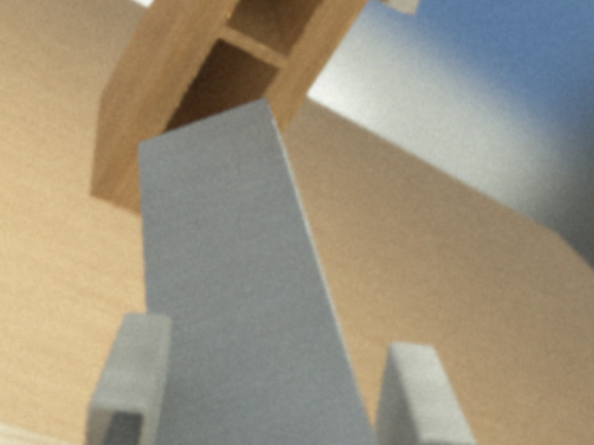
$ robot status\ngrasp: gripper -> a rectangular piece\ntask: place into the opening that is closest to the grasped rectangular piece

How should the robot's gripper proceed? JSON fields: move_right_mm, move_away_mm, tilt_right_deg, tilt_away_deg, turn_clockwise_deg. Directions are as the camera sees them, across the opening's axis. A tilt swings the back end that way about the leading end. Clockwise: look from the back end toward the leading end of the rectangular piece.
{"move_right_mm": 1.2, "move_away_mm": -2.2, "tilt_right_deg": -2, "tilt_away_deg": -1, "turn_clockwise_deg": -41}
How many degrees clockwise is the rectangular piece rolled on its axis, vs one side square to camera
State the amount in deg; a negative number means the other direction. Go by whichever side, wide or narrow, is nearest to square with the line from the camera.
-11
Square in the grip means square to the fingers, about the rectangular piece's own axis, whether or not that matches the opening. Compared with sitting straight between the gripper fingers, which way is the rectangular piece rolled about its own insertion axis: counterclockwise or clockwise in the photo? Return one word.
counterclockwise
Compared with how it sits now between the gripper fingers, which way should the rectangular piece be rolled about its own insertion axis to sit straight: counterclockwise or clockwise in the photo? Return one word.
clockwise
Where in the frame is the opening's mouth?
(212, 115)
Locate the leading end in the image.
(210, 140)
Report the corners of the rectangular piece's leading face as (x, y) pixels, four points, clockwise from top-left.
(143, 143), (263, 100), (276, 136), (159, 178)
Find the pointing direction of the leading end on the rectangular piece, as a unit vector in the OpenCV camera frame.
[-0.16, -0.55, 0.82]
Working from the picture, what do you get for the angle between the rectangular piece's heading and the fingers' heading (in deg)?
20°
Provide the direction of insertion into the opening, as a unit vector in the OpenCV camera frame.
[-0.13, -0.54, 0.83]
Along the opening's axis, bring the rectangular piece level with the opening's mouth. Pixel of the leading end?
(208, 123)
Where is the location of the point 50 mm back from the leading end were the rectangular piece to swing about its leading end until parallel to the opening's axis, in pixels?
(224, 255)
